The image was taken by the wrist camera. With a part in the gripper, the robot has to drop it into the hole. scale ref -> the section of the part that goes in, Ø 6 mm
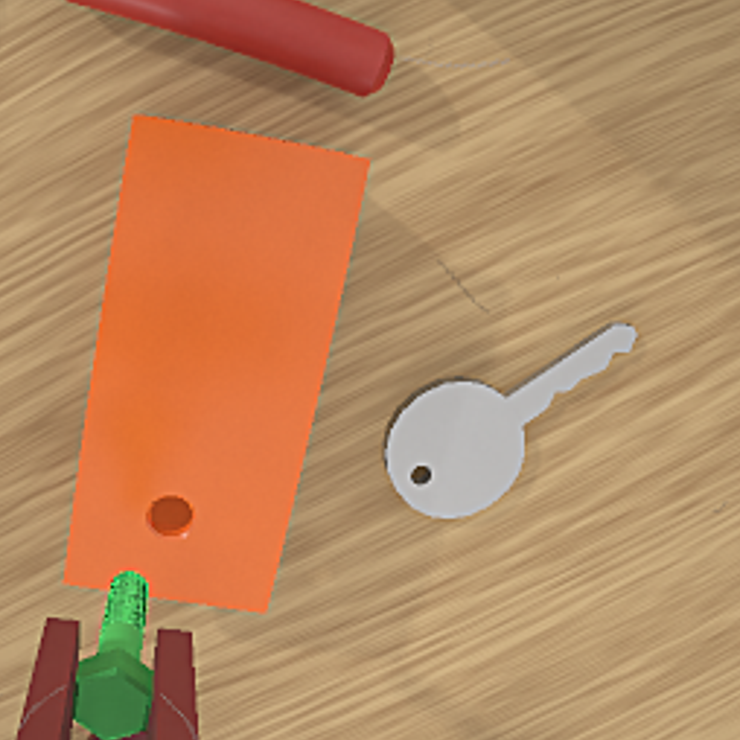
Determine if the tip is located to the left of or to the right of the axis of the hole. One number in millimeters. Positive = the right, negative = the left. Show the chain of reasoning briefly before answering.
Tip at (129, 588), hole at (171, 518)
Gap along the axis ≈ 16.9 mm
Pushed straight in, it lands at (133, 539)
Its miss has a component of 36.6 px to the left
Scale that way ≈ 6.01 px/mm
Offset = 36.6 / 6.01 = 6.1 mm
So: -6.1
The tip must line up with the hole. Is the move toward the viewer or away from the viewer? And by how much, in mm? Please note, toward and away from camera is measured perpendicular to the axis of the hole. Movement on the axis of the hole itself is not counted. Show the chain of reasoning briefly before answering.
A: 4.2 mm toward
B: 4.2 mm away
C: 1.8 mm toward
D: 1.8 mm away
Tip at (129, 588), hole at (171, 518)
Gap along the axis ≈ 16.9 mm
Pushed straight in, it lands at (133, 539)
Its miss has a component of 23.1 px away from the viewer
Scale that way ≈ 5.44 px/mm
Offset = 23.1 / 5.44 = 4.2 mm
So: A
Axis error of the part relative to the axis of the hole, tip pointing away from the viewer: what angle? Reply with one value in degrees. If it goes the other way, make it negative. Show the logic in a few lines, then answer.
If it were straight, the part would be seen about 29° from end-on
It's seen about 25° from end-on
Its back end leans 29 - 25 = 4° toward the viewer, so its tip points away from the viewer
So: 4
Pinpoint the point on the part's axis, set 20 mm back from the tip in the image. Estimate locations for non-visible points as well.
(119, 650)
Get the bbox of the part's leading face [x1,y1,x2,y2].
[110, 570, 148, 605]
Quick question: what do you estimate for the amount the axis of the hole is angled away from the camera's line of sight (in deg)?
24
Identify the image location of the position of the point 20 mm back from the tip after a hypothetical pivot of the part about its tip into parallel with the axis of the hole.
(123, 660)
